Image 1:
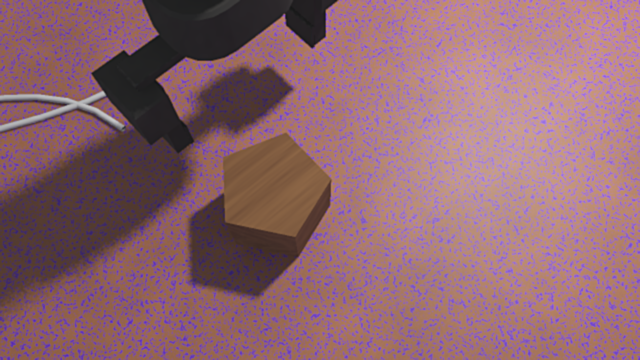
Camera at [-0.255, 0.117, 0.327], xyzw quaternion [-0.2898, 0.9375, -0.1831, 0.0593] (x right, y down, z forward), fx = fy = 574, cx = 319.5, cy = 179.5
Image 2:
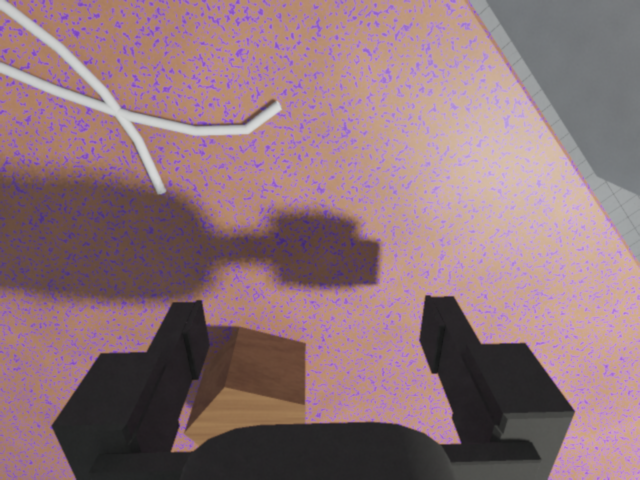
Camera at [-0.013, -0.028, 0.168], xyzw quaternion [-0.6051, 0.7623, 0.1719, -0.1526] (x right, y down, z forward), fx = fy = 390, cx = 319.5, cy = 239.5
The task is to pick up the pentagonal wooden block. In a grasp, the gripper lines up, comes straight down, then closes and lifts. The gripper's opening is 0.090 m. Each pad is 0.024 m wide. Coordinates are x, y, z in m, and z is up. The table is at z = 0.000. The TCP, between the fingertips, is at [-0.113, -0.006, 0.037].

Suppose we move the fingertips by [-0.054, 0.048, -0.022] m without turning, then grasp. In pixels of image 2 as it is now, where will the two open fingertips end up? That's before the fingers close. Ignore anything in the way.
[166, 391] and [333, 387]

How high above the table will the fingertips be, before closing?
0.015 m

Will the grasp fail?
No.

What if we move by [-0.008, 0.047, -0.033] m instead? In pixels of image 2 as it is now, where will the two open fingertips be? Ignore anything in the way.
[139, 310] and [316, 306]

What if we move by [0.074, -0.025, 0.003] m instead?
[198, 135] and [477, 131]

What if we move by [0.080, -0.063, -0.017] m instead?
[310, 82] and [562, 79]

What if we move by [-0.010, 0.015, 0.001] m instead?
[180, 350] and [390, 345]

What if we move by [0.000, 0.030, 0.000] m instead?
[137, 336] and [350, 331]

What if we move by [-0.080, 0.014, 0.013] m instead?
[229, 476] and [416, 470]
